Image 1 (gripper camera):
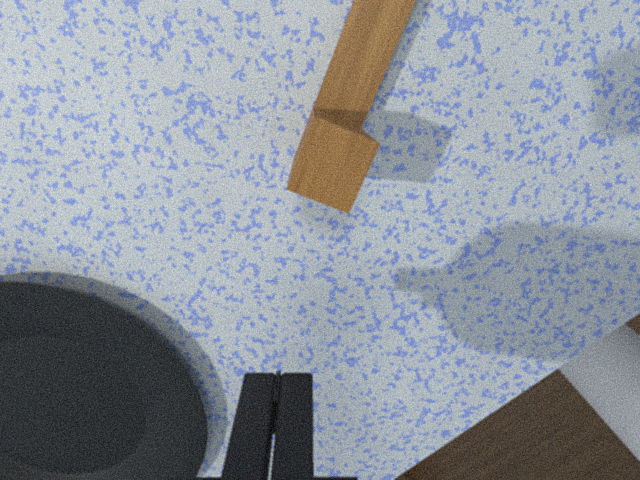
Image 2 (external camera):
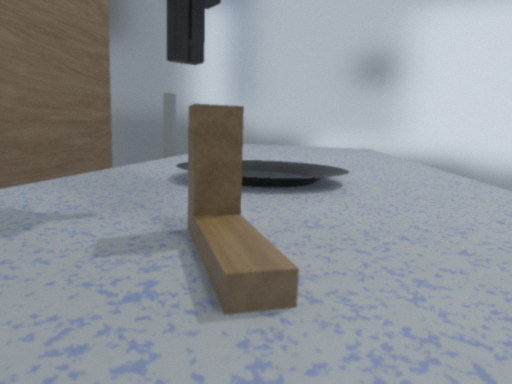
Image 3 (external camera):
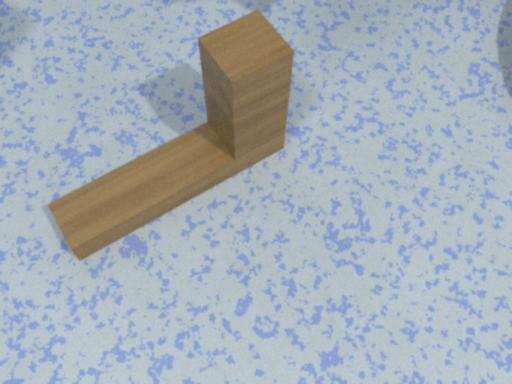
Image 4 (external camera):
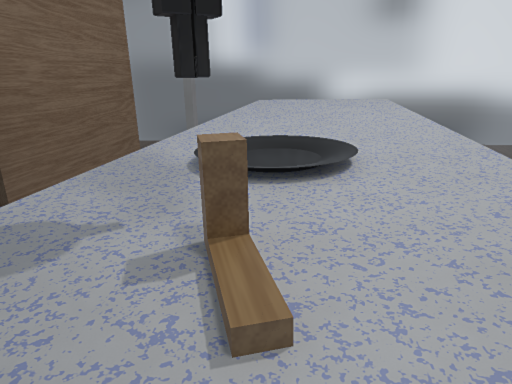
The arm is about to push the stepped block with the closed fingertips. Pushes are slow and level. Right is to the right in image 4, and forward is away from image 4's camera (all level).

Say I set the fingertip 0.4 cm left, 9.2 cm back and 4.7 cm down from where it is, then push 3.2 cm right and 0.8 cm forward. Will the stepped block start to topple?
Yes.
